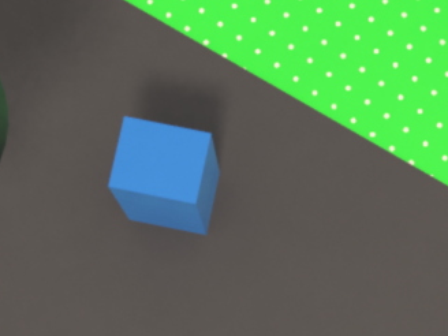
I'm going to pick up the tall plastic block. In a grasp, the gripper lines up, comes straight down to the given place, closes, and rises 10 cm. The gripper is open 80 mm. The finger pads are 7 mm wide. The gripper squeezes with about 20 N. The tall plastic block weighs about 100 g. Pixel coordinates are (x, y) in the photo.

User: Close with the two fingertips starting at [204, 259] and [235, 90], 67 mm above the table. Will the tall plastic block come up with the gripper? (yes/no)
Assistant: no
